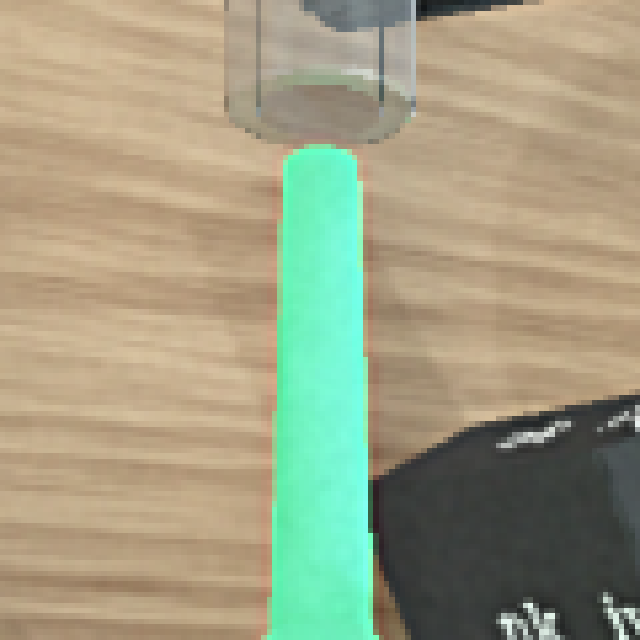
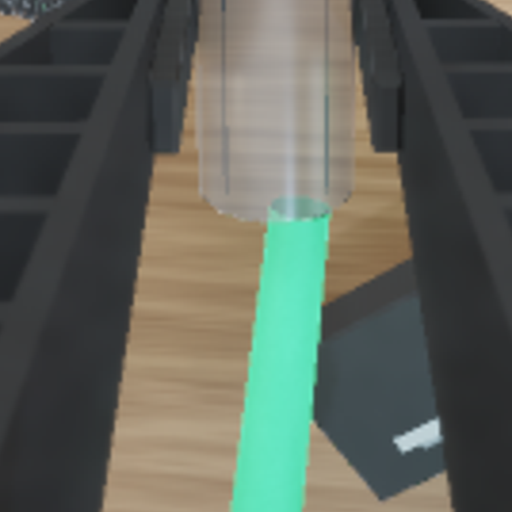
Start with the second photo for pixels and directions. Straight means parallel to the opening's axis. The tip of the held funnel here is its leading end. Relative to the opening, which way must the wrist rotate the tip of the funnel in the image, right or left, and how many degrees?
Left, 6 degrees
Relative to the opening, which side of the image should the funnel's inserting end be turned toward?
Left
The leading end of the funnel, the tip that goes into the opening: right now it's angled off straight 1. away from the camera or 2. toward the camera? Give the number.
1
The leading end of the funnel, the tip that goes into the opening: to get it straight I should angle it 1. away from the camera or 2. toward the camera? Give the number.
2
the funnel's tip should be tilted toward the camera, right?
yes
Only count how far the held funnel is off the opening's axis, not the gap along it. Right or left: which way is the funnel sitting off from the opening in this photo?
right
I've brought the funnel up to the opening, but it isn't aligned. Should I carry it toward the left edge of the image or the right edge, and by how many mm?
The left edge, 2 mm
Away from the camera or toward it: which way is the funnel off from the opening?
away
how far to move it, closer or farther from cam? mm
closer, 2 mm
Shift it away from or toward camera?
Toward
